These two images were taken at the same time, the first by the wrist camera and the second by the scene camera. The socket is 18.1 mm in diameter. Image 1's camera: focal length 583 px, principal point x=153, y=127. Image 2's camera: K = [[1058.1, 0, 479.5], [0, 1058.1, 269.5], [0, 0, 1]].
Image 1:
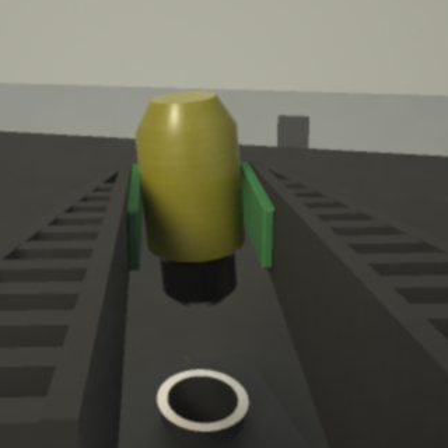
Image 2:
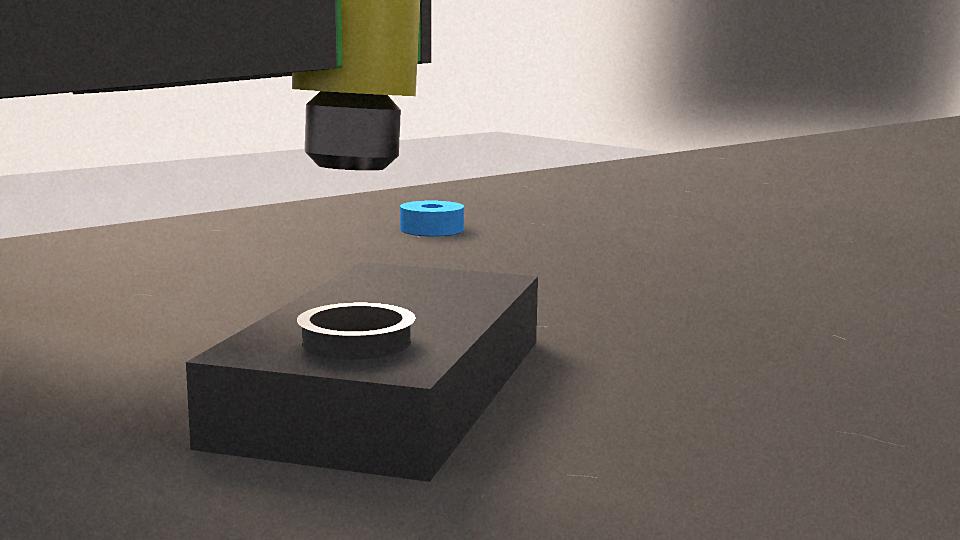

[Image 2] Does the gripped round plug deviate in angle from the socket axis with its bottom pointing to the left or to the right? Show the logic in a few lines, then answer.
Bottom at x=351, y=167
30 mm back along its center line: x=357, y=4
If it were straight, that would be at x=348, y=4
The difference has a component of 8.6 px to the right
At about 5.48 px/mm, that's 8.6 / 5.48 = 1.6 mm
Its top leans asin(1.6 / 30) = 3° that way, so its bottom points to the left
=> Left

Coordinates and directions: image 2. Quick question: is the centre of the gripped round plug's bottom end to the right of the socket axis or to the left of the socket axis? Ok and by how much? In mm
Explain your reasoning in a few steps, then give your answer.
Bottom at x=351, y=167, socket at x=356, y=318
Gap along the axis ≈ 29.4 mm
Pushed straight in, it lands at x=353, y=316
Its miss has a component of 2.9 px to the left
Scale that way ≈ 5.16 px/mm
Offset = 2.9 / 5.16 = 0.6 mm
=> 0.6 mm left

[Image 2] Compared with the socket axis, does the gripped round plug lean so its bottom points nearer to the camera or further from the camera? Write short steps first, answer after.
If it were straight, the gripped round plug would be seen about 82° from end-on
It's seen about 86° from end-on
Its top leans 86 - 82 = 4° further from the camera, so its bottom points nearer to the camera
=> Nearer

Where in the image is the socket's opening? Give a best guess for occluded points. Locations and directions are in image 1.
x=202, y=398

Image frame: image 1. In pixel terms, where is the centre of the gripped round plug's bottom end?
x=200, y=294

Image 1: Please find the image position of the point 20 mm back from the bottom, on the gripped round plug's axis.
x=193, y=216

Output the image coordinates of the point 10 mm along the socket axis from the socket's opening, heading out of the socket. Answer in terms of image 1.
x=202, y=363

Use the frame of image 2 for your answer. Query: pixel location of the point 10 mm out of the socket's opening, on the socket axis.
x=355, y=268

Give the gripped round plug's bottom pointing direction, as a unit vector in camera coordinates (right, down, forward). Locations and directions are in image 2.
[-0.06, 0.98, 0.17]

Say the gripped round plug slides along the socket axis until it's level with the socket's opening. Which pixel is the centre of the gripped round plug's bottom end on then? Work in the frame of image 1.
x=200, y=401
